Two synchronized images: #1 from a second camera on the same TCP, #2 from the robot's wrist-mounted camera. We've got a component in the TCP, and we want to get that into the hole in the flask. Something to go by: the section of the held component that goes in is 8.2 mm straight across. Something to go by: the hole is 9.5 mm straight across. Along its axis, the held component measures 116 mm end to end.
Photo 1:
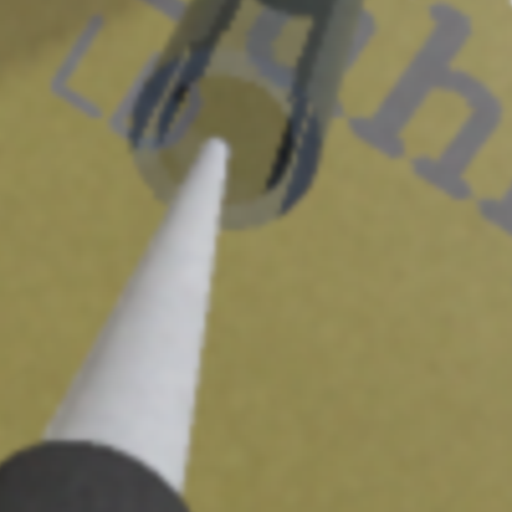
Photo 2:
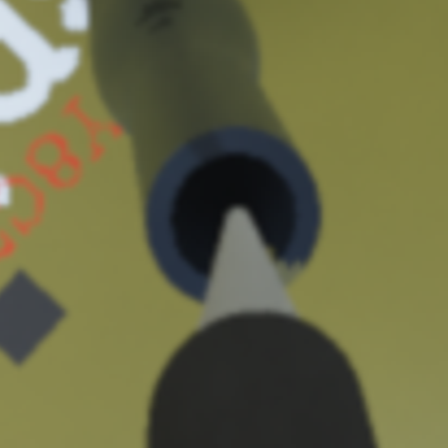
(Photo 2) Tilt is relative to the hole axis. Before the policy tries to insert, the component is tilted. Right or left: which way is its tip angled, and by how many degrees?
Right, 4 degrees
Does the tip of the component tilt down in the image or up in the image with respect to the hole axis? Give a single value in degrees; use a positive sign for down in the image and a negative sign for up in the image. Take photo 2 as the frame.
0
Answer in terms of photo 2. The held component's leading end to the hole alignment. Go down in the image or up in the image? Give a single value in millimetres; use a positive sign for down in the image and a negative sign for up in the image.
0
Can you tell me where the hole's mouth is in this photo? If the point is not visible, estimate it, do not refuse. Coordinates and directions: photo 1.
(224, 140)
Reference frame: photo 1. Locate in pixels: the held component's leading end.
(215, 149)
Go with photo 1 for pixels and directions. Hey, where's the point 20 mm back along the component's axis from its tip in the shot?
(167, 294)
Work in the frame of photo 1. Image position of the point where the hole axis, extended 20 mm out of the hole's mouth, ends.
(174, 261)
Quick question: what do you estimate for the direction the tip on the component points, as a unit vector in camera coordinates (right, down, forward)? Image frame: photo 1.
[0.26, -0.30, 0.92]
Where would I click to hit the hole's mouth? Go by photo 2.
(233, 217)
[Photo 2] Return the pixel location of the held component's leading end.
(238, 220)
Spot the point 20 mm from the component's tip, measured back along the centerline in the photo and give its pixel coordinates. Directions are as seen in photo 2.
(245, 294)
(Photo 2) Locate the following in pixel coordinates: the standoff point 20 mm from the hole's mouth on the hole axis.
(260, 290)
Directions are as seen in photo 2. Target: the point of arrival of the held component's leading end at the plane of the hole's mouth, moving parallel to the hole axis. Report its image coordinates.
(235, 213)
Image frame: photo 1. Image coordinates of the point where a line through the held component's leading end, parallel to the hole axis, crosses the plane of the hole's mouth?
(220, 138)
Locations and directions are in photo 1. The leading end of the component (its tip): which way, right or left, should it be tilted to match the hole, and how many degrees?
Right, 2°
